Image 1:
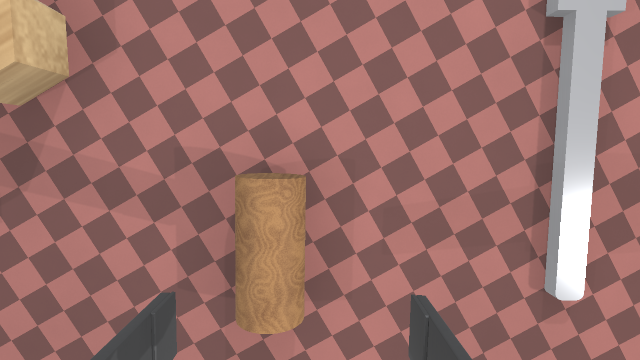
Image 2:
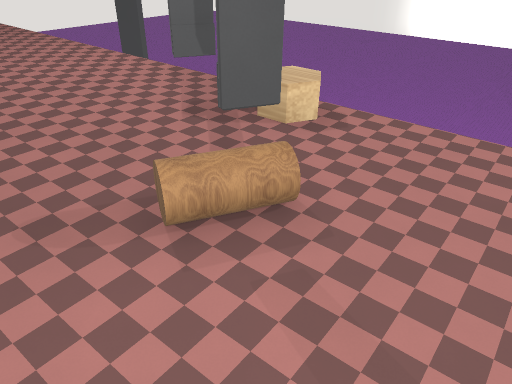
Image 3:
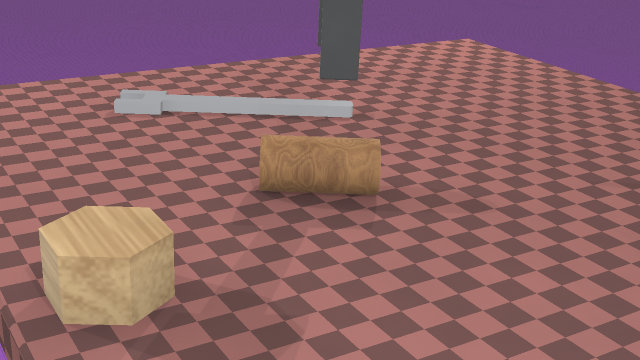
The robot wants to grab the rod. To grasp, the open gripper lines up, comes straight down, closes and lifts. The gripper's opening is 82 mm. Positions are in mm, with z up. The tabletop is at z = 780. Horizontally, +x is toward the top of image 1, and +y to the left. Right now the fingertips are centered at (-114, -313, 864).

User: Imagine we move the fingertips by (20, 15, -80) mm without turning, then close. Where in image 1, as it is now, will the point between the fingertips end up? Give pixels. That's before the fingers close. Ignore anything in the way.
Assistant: (275, 220)

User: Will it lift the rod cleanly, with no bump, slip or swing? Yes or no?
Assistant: Yes

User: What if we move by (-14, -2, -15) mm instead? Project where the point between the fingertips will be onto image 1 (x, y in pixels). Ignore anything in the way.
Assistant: (300, 337)
